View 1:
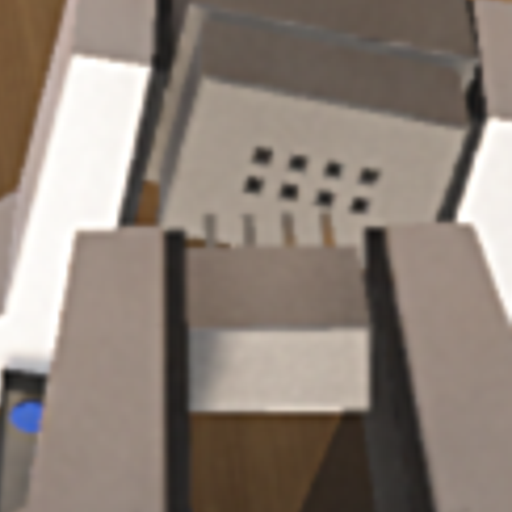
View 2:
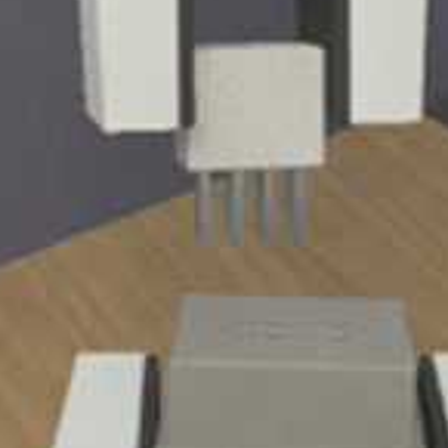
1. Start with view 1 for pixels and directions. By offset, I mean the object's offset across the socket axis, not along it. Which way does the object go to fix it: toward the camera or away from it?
Away from the camera, 2.1 mm.

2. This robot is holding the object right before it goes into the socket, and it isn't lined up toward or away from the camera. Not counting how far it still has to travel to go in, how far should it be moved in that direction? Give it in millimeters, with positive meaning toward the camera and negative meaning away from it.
-2.1 mm

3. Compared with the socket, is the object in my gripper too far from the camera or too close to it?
It's too close to the camera.

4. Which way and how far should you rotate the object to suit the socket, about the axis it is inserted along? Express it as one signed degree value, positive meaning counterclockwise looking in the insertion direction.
-14°

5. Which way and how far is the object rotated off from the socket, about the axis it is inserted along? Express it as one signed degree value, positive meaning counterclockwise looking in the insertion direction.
+14°

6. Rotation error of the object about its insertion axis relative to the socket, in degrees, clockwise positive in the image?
-14

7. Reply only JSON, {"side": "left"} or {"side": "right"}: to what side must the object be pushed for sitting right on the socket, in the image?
{"side": "right"}

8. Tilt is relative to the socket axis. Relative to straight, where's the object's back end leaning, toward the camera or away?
It's leaning toward the camera.

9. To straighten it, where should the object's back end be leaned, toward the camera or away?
It should be leaned away from the camera.
